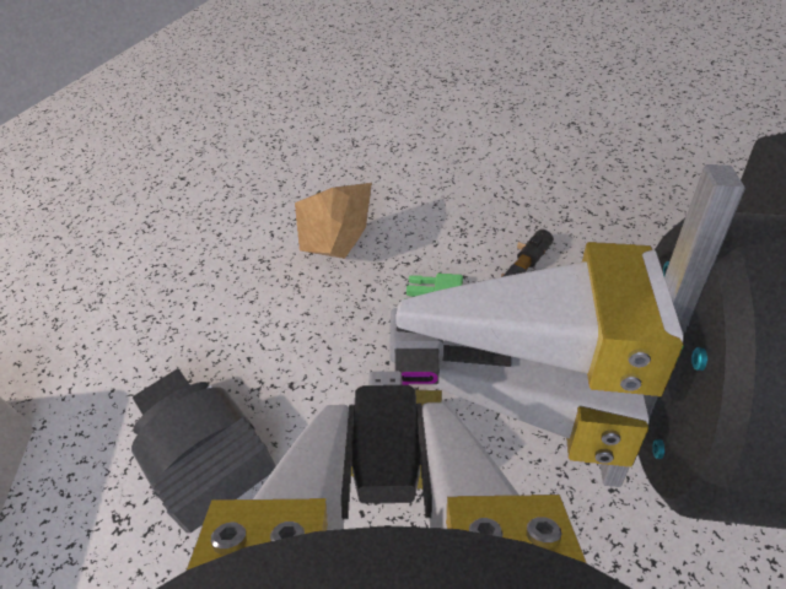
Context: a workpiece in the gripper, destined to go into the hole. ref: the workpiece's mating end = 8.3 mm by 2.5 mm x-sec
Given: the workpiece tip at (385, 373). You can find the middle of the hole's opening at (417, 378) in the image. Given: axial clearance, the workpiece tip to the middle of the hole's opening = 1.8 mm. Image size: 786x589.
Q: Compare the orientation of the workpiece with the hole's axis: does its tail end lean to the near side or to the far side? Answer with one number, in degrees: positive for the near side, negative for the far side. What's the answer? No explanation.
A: 0

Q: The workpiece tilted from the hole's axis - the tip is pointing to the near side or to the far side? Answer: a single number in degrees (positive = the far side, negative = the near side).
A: 0

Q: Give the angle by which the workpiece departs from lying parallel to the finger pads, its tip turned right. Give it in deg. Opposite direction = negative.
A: 0

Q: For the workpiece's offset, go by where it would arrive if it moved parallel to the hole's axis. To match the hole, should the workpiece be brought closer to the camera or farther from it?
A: Farther

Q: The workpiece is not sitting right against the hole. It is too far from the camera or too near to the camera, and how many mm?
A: Too near to the camera, by 3.6 mm.

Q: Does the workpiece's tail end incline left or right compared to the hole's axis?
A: right

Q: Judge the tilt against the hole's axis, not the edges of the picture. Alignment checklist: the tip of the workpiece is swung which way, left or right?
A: left

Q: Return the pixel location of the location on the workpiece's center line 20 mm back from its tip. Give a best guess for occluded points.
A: (385, 440)

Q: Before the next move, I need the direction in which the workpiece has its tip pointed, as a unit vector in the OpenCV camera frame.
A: [-0.02, -0.65, 0.76]

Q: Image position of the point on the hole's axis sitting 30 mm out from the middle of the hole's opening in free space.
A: (419, 481)

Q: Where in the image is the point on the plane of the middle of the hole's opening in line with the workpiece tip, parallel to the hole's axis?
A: (385, 368)

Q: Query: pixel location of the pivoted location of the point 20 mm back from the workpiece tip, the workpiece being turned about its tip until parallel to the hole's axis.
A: (383, 440)
